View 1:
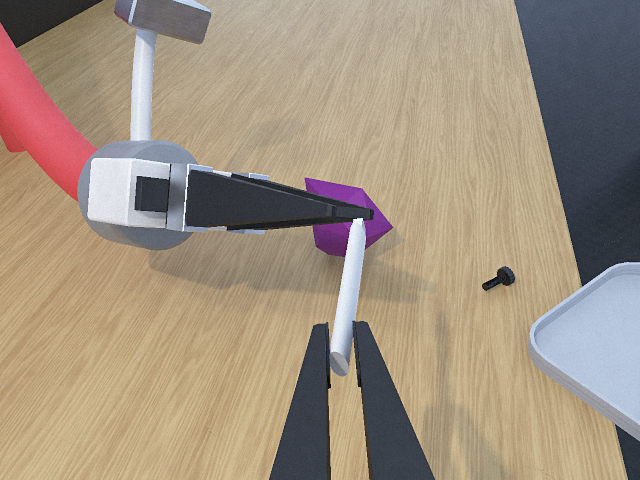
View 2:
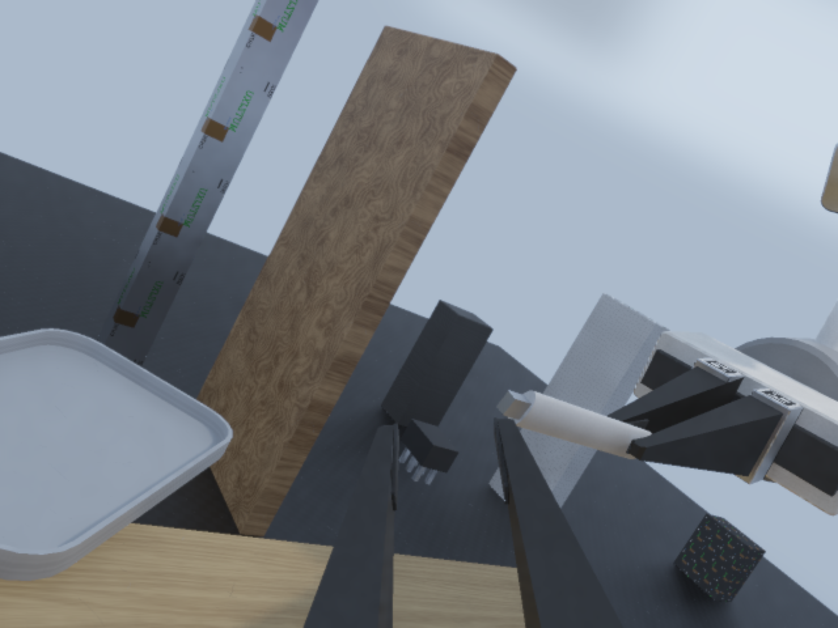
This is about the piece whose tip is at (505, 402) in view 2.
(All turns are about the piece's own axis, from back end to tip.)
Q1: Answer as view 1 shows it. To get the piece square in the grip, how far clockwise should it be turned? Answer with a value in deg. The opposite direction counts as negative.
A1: 11
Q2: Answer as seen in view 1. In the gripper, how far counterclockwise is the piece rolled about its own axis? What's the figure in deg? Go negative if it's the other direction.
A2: 11
